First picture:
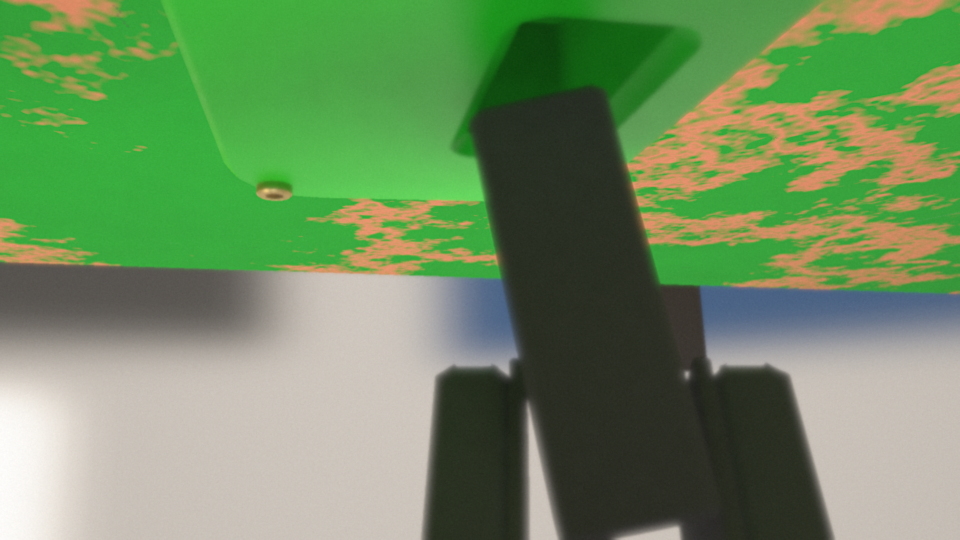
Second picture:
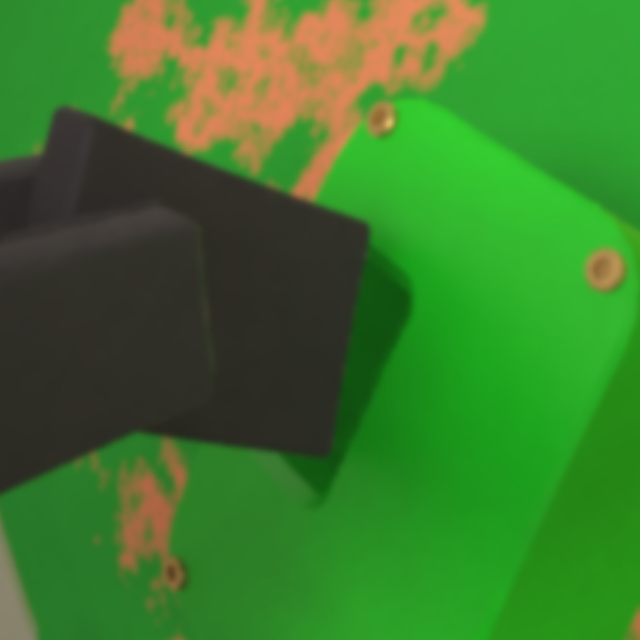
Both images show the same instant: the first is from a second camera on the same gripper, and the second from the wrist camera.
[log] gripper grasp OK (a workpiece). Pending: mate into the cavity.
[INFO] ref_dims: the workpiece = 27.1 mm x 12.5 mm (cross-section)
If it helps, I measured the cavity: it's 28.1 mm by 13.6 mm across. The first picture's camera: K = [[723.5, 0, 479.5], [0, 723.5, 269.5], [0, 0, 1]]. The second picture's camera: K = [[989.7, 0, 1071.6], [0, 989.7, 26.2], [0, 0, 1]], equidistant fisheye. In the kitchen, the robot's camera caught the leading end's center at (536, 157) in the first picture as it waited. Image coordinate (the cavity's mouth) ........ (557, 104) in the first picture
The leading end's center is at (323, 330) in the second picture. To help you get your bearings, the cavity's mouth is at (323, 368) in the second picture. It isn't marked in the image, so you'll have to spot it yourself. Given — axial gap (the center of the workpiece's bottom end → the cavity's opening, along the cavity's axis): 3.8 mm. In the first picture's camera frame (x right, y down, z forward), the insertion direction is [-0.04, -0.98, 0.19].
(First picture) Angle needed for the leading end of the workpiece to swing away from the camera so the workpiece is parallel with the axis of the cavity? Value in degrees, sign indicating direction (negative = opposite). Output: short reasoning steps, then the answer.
If it were straight, the workpiece would be seen about 70° from end-on
It's seen about 66° from end-on
Its tail end leans 70 - 66 = 4° towards the camera, so its leading end points away from the camera
So: -4
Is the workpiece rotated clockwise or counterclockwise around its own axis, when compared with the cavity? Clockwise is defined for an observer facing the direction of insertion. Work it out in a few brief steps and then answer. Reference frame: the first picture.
Across its leading end, its midline runs from (485, 168) to (588, 145)
Matched to the cavity, that would run from (486, 161) to (585, 152)
So it's rolled about 16° counterclockwise
So: counterclockwise
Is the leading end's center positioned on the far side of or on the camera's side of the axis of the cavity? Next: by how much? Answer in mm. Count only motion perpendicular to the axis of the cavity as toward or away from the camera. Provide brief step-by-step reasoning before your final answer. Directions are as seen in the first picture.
The first picture: leading end at (536, 157), cavity at (557, 104)
The second picture: leading end at (323, 330), cavity at (323, 368)
Let g be the gap along the axis, d the offset away from the first picture's camera, and s the offset to the right in the first picture
s ≈ -2.4 mm
In the first picture it looks 5.2 mm out along the axis: 0.92 g + 0.4 d + 0.01 s = 5.2
In the second picture it looks -4.1 mm across the axis (down is positive): -1.0 d - 0.06 s = -4.1
Solving: g = 3.8 mm, d = 4.2 mm
So: far side, 4.2 mm
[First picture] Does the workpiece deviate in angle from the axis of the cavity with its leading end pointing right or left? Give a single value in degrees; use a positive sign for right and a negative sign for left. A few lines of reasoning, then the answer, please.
Leading end at (536, 157)
30 mm back along its center line: (605, 443)
If it were straight, that would be at (553, 449)
The difference has a component of 52.2 px right
At about 10.51 px/mm, that's 52.2 / 10.51 = 5.0 mm
Its tail end leans asin(5.0 / 30) = 10° that way, so its leading end points left
So: -10
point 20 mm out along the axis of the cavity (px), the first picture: (569, 301)
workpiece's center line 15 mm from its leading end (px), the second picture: (217, 304)
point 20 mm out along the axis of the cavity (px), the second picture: (201, 331)
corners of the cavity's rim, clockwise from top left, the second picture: (340, 239), (407, 294), (312, 499), (250, 433)
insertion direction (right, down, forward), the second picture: [0.03, 0.44, 0.90]
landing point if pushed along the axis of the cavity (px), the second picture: (343, 337)
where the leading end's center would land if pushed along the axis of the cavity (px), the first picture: (534, 123)
